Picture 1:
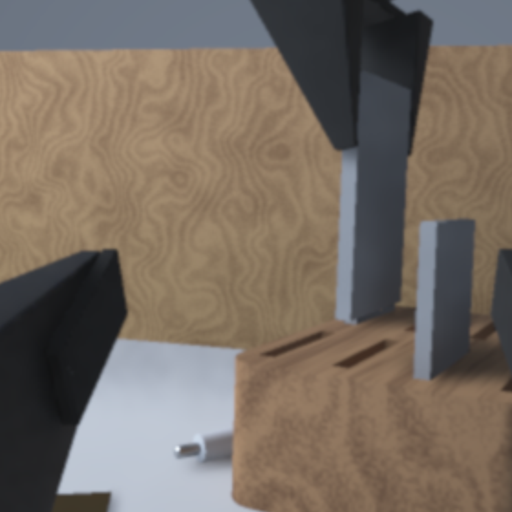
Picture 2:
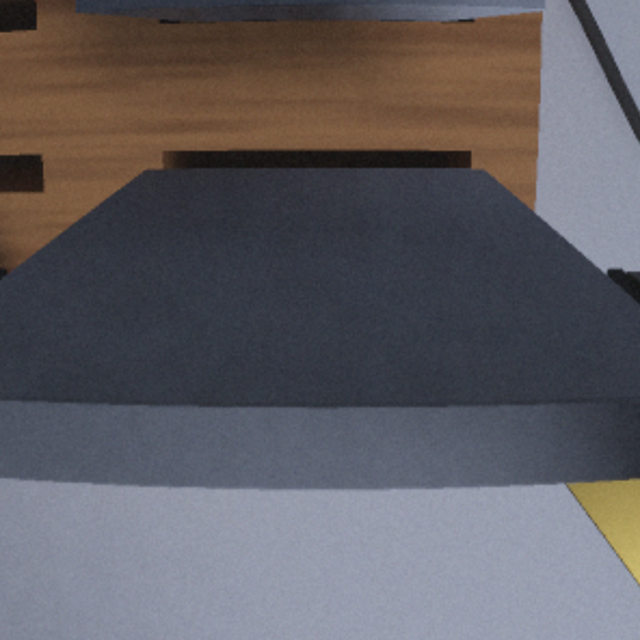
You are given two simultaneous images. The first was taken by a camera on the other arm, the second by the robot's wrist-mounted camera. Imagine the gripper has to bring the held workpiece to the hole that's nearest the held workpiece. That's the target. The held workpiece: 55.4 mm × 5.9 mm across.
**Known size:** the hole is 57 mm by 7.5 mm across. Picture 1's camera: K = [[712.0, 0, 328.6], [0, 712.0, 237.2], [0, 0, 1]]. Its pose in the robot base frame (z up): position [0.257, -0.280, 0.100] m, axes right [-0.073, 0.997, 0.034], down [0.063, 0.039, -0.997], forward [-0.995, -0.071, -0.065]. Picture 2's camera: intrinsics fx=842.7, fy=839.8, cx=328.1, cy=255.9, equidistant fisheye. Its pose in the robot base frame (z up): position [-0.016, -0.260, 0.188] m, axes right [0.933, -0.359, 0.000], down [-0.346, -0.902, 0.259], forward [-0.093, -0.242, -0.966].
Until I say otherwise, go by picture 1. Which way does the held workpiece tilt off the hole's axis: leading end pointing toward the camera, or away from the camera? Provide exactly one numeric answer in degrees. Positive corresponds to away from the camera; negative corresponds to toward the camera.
0.2
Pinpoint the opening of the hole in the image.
(368, 352)
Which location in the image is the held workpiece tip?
(371, 310)
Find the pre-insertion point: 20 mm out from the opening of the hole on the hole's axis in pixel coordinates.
(370, 303)
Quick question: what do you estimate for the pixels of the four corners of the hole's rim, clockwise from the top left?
(330, 365), (385, 338), (401, 341), (349, 368)
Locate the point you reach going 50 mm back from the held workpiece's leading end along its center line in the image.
(376, 185)
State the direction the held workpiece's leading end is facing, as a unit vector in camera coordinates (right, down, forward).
[-0.04, 1.00, 0.07]
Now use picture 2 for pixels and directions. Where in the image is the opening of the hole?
(316, 169)
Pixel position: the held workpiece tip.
(314, 185)
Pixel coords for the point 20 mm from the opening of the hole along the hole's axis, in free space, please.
(314, 189)
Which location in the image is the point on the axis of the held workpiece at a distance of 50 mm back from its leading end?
(307, 266)
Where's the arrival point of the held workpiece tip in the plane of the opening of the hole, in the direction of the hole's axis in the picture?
(315, 168)
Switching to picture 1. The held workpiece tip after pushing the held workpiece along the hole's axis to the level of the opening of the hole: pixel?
(369, 352)
